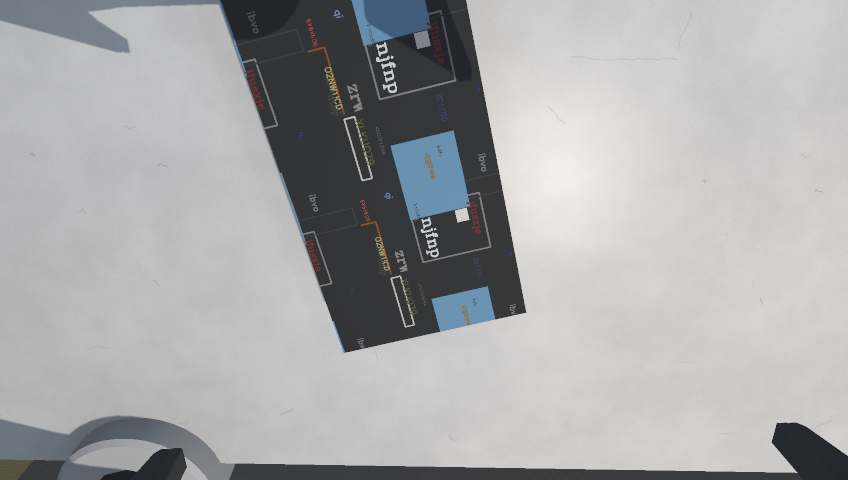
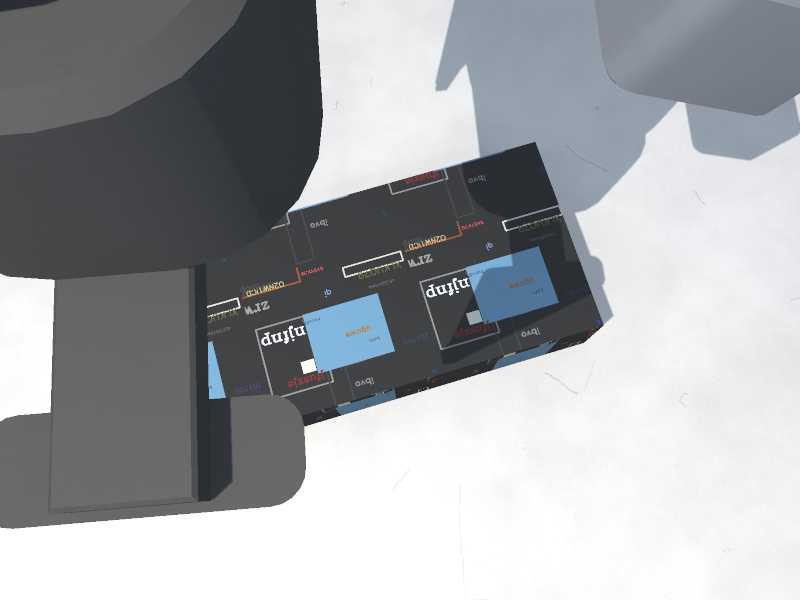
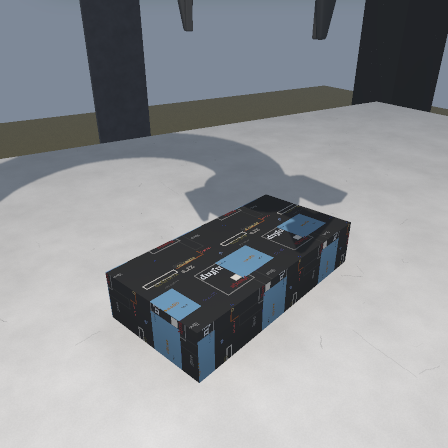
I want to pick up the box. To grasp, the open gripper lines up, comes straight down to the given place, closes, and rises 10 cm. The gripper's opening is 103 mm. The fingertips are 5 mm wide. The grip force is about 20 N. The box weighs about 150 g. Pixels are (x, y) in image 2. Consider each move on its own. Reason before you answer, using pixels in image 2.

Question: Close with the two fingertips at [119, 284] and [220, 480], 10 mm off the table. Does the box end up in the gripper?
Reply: Way in: clear.
The fingers overlap it by 27 mm from their tips.
They only catch its edge, so the first finger pushes it aside.
Answer: No

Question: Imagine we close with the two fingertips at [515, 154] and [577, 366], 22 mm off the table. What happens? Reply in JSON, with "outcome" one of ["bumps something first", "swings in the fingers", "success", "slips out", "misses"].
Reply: Way in: clear.
The fingers overlap it by 17 mm from their tips.
Width at the pads: 87 mm
Once gripped, the pads press on it head-on.
Weight: about 150 g
Center of mass: [374, 298], 80 mm horizontally from the middle of where it's gripped
The pads can hold that.
Answer: {"outcome": "success"}

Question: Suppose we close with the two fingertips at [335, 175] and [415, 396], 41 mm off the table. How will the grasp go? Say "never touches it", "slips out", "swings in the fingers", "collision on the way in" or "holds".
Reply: Way in: clear.
Between the pads: nothing. They close 2 mm short of it.
Answer: never touches it

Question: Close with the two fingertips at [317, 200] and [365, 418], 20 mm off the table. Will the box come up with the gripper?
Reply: Way in: clear.
The fingers overlap it by 18 mm from their tips.
Width at the pads: 87 mm
Once gripped, the pads press on it head-on.
Weight: about 150 g
Center of mass: [374, 298], 16 mm horizontally from the middle of where it's gripped
The pads can hold that.
Answer: Yes

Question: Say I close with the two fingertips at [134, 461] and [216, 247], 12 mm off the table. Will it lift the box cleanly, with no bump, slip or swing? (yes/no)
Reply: Way in: clear.
The fingers overlap it by 26 mm from their tips.
They only catch its edge, so the first finger pushes it aside.
Answer: no
